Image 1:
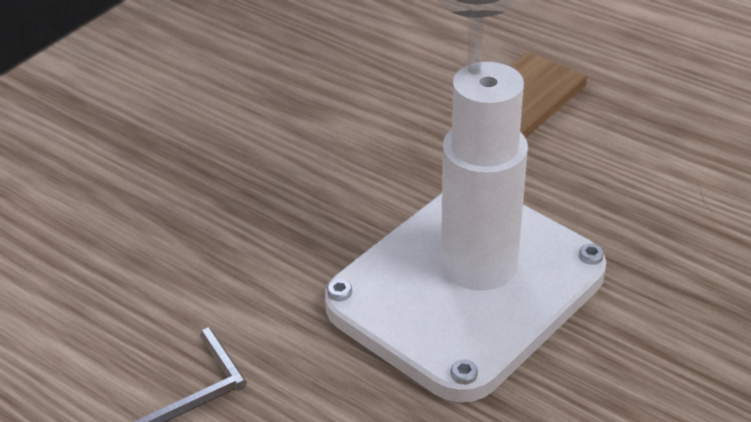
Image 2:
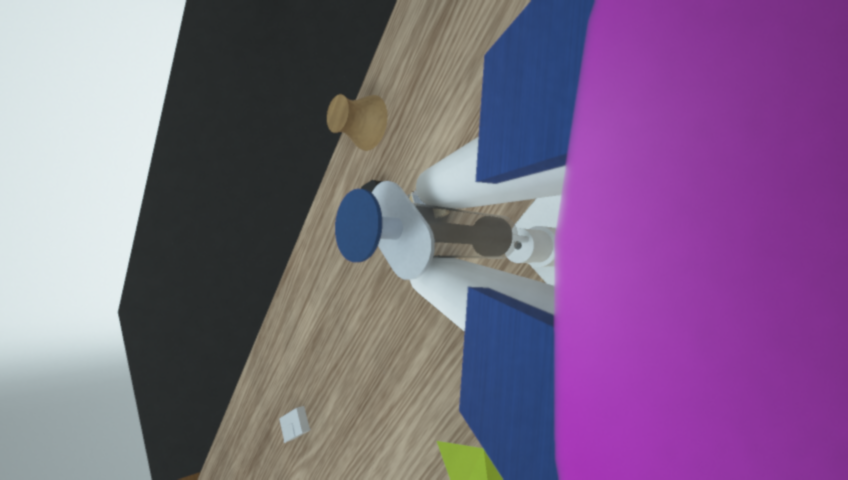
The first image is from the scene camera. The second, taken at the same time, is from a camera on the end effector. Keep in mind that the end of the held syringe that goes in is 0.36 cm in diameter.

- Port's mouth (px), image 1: (488, 81)
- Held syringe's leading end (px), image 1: (474, 70)
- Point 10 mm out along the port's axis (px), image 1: (490, 43)
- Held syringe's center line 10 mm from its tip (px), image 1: (475, 32)
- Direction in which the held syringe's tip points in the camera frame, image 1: [0.04, 0.72, 0.69]
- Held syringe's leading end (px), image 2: (526, 239)
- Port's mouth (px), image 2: (517, 245)
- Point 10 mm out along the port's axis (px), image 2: (505, 244)
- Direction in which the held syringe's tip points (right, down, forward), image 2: [0.71, 0.04, 0.70]
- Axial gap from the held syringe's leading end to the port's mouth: 0.2 mm
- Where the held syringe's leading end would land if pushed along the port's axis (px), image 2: (526, 239)
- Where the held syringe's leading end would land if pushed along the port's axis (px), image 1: (474, 71)
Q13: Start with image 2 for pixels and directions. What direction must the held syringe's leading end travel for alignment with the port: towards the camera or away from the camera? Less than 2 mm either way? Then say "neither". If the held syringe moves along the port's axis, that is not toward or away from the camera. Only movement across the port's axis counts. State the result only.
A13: Away
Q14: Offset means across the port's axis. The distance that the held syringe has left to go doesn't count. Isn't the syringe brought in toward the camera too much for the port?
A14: Yes
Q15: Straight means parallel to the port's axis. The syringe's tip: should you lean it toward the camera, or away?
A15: away
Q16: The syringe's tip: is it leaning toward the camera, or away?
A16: toward
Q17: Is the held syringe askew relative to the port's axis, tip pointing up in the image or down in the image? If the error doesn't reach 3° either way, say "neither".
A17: neither
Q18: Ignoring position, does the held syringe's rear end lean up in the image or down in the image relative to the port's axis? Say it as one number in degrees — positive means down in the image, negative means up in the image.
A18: -1
